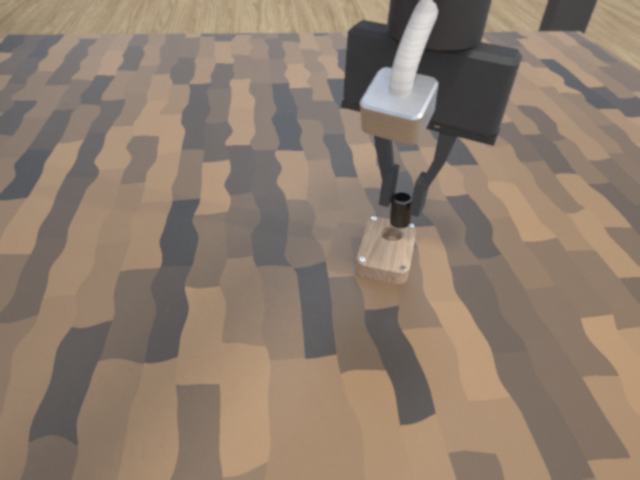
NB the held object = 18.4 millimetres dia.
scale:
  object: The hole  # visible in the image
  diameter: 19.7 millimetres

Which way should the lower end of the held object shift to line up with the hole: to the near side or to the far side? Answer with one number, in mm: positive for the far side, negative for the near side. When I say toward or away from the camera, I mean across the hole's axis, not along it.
+3.4
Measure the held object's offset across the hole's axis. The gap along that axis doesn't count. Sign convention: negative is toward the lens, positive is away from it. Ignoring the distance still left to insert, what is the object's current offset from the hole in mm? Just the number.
-3.4
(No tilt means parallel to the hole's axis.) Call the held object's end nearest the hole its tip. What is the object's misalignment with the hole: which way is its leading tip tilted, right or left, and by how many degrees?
Right, 4 degrees
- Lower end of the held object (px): [399, 221]
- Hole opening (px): [391, 232]
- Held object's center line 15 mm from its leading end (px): [401, 208]
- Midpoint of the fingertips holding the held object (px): [401, 205]
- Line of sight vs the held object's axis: 50°
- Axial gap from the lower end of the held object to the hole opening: 17.0 mm
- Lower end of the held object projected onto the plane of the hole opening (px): [397, 236]
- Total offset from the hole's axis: 6.5 mm
